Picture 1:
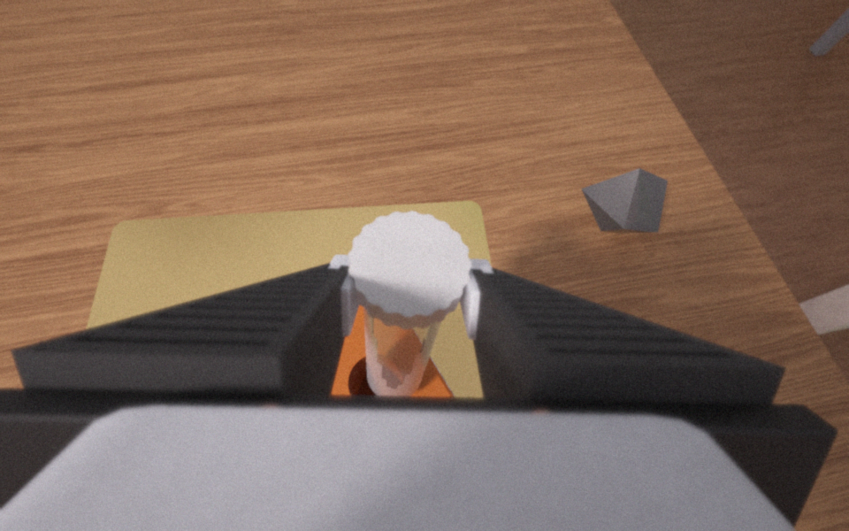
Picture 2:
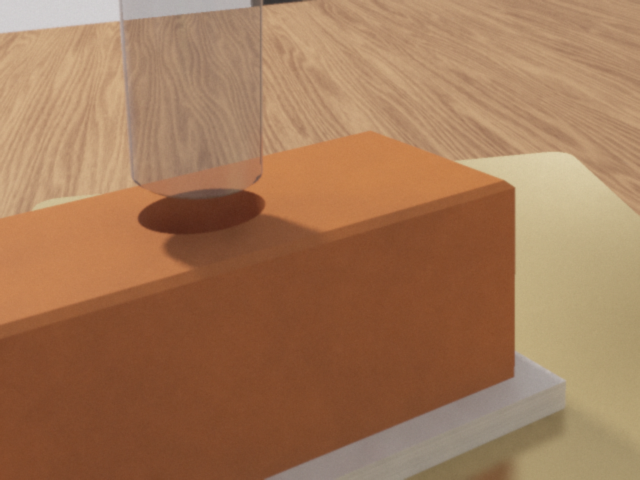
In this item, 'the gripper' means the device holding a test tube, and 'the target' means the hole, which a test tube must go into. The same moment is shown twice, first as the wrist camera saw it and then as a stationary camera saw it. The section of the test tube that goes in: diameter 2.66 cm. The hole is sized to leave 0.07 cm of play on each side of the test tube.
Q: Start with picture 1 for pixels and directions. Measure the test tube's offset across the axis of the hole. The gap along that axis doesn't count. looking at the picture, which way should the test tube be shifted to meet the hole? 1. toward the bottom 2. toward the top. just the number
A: 1
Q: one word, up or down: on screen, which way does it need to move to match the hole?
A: down
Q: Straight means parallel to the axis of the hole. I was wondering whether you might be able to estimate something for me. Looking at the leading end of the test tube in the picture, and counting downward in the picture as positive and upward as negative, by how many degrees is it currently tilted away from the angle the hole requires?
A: +6.0°
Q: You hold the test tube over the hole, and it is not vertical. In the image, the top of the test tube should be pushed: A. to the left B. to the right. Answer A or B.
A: A
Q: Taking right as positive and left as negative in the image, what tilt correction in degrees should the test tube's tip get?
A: 3.6°
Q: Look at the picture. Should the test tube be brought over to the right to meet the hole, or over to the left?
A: left
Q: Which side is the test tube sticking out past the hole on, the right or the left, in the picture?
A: right
